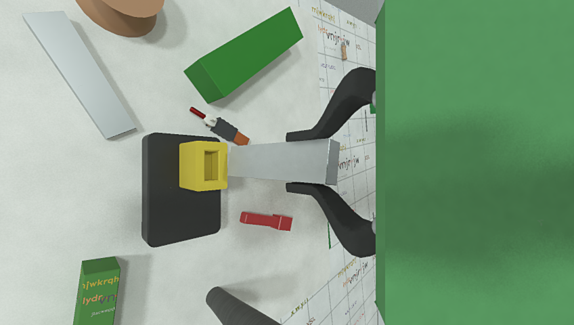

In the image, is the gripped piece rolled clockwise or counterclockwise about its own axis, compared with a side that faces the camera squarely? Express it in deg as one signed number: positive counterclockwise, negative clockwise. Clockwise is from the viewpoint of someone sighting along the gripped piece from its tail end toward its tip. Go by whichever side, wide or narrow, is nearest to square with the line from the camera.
-8
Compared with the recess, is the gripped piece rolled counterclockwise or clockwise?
Clockwise
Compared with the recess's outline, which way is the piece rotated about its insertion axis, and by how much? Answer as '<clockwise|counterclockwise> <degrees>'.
clockwise 8
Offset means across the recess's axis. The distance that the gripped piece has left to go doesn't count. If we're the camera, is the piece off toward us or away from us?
away from us
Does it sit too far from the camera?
Yes.
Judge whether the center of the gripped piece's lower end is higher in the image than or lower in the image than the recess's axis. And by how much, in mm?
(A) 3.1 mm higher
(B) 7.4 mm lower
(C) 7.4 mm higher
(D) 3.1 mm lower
A
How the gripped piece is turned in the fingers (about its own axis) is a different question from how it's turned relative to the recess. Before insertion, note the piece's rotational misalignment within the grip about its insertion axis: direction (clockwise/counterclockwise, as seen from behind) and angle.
Clockwise, 8°
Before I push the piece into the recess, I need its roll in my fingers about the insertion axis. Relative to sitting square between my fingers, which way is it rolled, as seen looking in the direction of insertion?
Clockwise
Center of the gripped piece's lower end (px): (234, 161)
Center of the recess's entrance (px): (212, 165)
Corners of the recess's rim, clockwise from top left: (205, 150), (218, 151), (218, 180), (205, 180)
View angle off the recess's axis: 26 degrees
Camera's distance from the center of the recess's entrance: 17.8 cm
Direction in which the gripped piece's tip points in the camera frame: [-0.72, 0.00, 0.70]
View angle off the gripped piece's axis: 32 degrees
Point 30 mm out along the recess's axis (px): (233, 166)
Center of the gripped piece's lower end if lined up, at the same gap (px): (226, 166)
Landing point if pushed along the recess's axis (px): (219, 161)
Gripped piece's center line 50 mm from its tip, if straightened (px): (283, 161)
